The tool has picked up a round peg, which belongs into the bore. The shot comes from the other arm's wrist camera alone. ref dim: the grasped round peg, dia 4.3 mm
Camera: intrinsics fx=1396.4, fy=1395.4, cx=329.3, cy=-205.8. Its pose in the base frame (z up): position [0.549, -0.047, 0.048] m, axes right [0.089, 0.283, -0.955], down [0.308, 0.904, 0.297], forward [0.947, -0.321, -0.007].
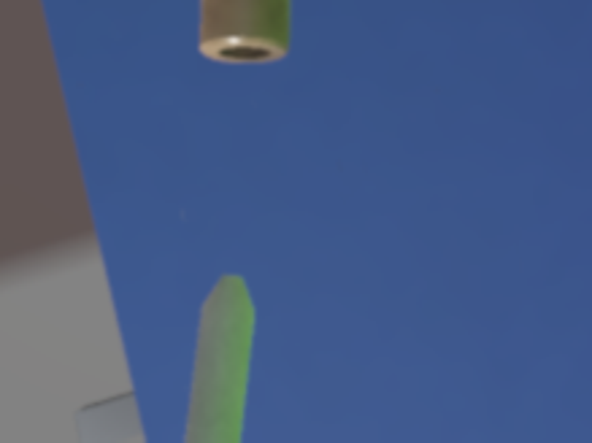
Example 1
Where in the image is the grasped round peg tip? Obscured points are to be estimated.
x=232, y=275
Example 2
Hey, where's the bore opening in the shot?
x=244, y=52
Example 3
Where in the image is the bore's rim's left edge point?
x=217, y=52
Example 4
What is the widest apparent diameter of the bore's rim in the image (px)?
54 px
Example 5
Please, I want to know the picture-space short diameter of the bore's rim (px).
13 px
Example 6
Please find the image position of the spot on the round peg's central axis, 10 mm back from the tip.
x=216, y=407
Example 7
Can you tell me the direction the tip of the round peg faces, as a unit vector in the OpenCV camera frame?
[0.10, -0.93, 0.36]
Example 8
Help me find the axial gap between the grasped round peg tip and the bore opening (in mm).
19.0 mm
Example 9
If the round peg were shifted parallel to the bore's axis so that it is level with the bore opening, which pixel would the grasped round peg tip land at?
x=238, y=48
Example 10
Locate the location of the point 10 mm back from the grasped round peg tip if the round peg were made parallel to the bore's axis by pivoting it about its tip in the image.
x=228, y=408
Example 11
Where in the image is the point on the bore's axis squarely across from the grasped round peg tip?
x=238, y=277
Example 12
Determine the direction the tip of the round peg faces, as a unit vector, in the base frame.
[0.06, -0.92, -0.38]
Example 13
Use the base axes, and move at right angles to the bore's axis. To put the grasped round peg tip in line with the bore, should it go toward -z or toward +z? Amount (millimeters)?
-z, 0.2 mm
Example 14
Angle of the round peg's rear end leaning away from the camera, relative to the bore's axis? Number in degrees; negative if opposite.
4
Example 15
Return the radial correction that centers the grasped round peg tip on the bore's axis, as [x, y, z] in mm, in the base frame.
[1.7, 0.3, -0.2]
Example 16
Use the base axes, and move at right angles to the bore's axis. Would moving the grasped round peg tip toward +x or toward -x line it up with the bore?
+x
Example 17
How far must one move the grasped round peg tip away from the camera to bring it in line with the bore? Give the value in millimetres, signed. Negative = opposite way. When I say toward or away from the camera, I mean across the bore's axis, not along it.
1.6
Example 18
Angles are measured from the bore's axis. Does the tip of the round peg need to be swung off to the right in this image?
No.
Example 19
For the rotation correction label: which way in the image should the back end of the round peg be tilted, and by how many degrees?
Right, 6°
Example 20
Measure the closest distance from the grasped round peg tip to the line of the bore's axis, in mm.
1.7 mm
